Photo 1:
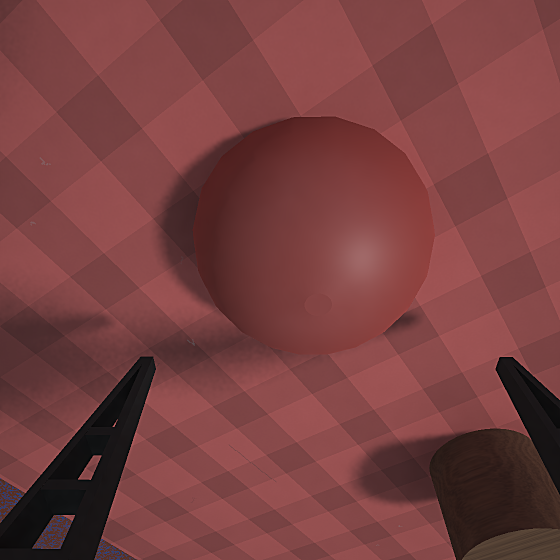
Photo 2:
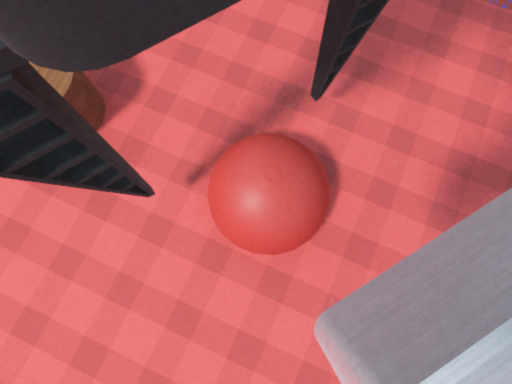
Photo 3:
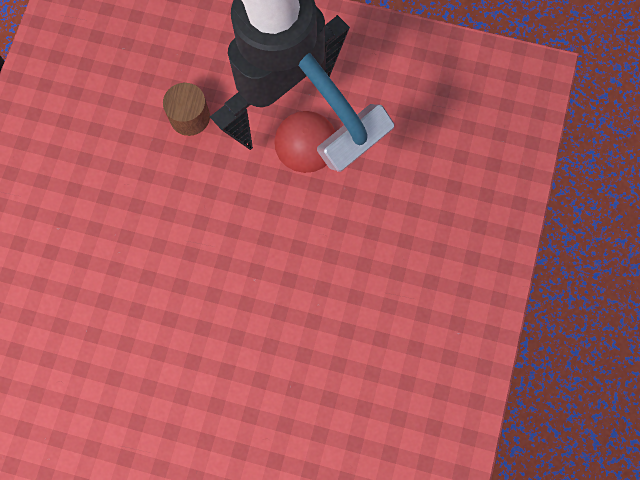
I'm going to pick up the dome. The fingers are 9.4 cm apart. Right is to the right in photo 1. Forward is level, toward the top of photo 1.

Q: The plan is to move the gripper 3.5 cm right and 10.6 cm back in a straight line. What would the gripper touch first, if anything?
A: The wooden cylinder
